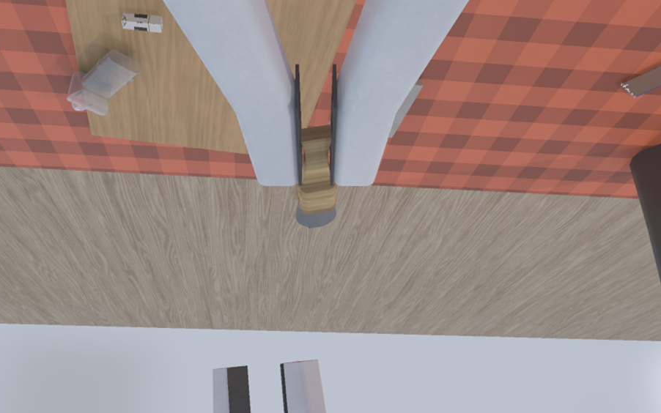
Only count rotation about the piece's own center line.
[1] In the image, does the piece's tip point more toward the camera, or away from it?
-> away

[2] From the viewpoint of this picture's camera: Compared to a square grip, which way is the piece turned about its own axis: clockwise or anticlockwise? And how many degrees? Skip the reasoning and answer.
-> 10.4° anticlockwise
